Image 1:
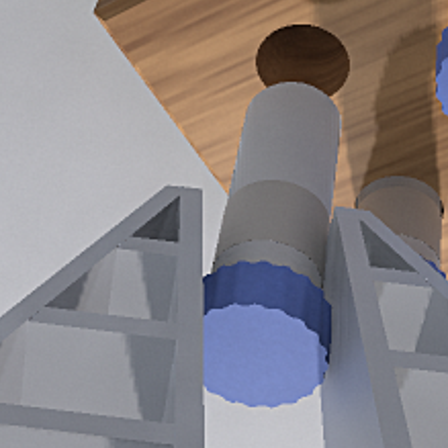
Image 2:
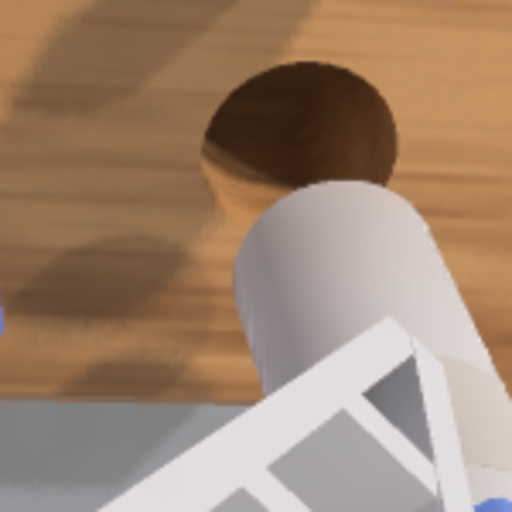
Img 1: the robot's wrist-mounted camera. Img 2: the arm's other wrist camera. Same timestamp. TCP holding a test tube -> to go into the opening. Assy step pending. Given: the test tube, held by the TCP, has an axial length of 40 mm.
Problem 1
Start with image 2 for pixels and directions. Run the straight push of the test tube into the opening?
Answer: No. Move the test tube 0.7 mm right. Then guide it straight in.
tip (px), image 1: (293, 117)
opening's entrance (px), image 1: (302, 64)
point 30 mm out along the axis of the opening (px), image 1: (277, 211)
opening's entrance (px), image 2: (300, 152)
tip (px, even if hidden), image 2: (331, 263)
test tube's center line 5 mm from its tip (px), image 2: (348, 307)
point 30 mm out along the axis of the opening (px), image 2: (406, 416)
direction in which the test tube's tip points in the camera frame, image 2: [-0.20, -0.40, 0.90]
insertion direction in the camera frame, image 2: [-0.20, -0.40, 0.90]
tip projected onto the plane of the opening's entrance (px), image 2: (290, 160)
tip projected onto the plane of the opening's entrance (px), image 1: (303, 59)
